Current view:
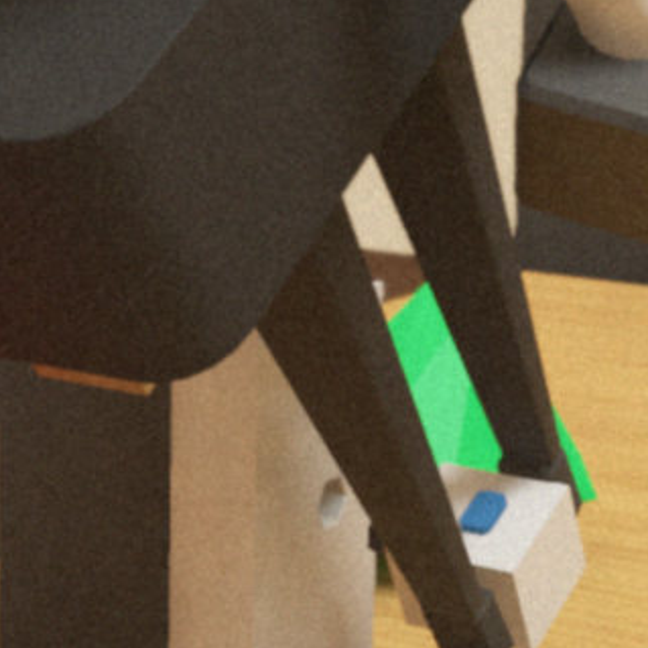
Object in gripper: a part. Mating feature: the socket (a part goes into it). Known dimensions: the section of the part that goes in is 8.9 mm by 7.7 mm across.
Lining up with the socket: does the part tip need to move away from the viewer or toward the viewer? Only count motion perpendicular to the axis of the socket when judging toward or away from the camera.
Toward
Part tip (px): (377, 533)
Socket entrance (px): (332, 502)
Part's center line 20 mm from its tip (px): (466, 551)
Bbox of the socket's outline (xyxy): [319, 478, 345, 526]
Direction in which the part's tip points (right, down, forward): [-0.85, -0.10, 0.51]
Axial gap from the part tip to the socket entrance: 10.4 mm
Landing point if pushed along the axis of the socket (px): (332, 523)
